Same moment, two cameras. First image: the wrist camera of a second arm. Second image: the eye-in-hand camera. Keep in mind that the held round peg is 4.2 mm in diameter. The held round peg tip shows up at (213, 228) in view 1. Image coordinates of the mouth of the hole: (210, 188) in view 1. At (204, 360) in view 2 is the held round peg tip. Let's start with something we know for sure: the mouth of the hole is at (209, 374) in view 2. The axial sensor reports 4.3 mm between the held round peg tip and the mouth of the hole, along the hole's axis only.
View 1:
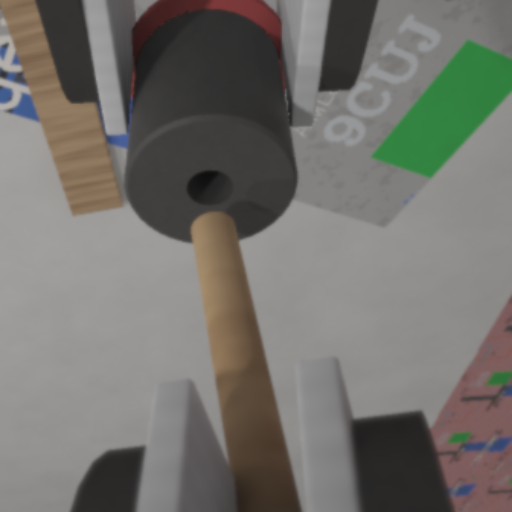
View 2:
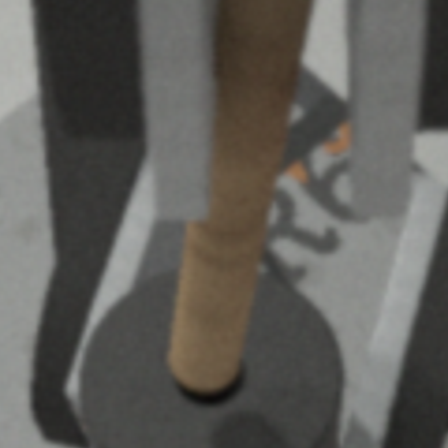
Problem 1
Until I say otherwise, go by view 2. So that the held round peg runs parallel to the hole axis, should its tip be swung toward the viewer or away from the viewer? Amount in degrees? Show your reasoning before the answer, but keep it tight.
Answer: If it were straight, the held round peg would be seen about 29° from end-on
It's seen about 30° from end-on
Its rear end leans 30 - 29 = 1° away from the viewer, so its tip points toward the viewer
So: away, 1°
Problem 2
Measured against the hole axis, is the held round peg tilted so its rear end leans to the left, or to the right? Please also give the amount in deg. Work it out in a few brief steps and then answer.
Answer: Tip at (204, 360)
30 mm back along its center line: (261, 25)
If it were straight, that would be at (179, 34)
The difference has a component of 82.7 px to the right
At about 22.76 px/mm, that's 82.7 / 22.76 = 3.6 mm
Its rear end leans asin(3.6 / 30) = 7° that way, so its tip points to the left
So: right, 7°
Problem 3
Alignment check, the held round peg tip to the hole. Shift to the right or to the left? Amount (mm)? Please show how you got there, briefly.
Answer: Tip at (204, 360), hole at (209, 374)
Gap along the axis ≈ 4.3 mm
Pushed straight in, it lands at (206, 392)
Its miss has a component of 4.4 px to the left
Scale that way ≈ 15.83 px/mm
Offset = 4.4 / 15.83 = 0.3 mm
So: right, 0.3 mm
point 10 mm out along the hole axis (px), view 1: (212, 264)
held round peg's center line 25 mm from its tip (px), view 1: (261, 472)
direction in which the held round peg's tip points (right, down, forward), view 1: [-0.05, -0.69, 0.73]
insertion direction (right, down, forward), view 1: [0.06, -0.73, 0.68]
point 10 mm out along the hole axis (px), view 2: (204, 293)
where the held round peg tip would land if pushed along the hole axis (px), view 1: (212, 197)
